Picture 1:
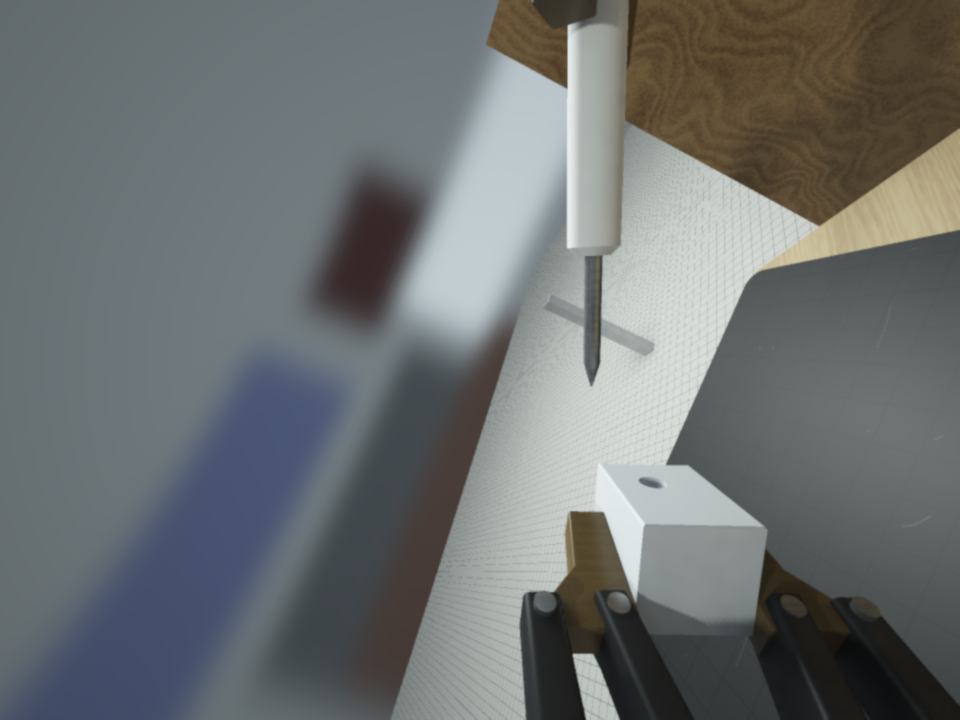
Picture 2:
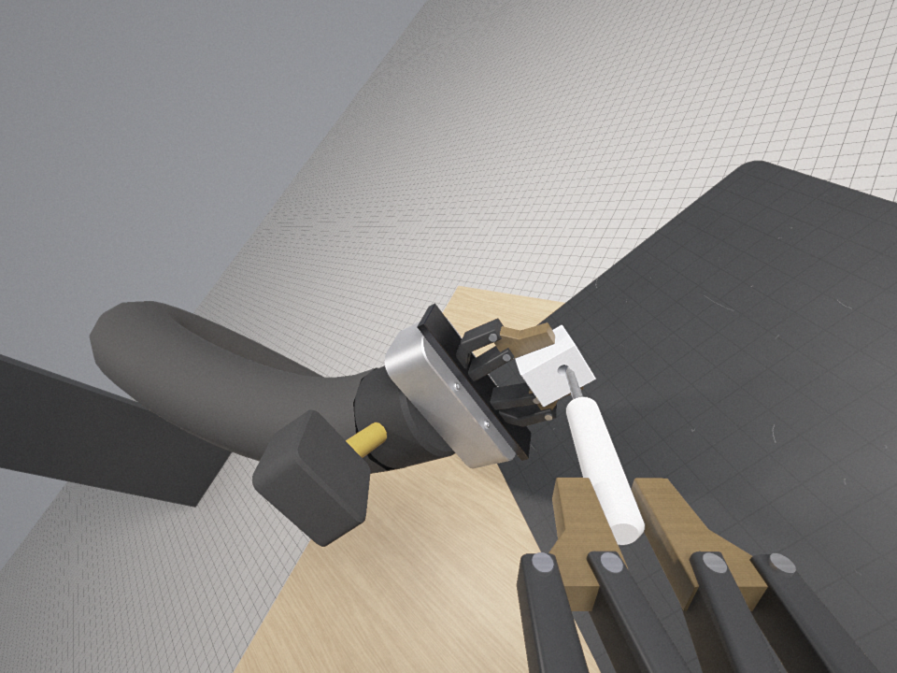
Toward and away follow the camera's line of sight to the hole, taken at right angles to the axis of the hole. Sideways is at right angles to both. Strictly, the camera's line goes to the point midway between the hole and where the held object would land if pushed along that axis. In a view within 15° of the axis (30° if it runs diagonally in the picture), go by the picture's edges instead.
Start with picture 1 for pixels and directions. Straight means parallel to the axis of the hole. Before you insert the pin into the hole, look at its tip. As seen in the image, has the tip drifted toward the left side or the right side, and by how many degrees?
The right side, 2 degrees

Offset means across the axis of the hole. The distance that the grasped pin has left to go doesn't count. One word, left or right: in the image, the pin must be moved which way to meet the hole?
right

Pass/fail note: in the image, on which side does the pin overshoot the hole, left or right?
Left

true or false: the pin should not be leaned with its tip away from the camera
true

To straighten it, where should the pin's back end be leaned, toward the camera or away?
It should be leaned away from the camera.

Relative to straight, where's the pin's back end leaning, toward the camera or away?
It's leaning toward the camera.
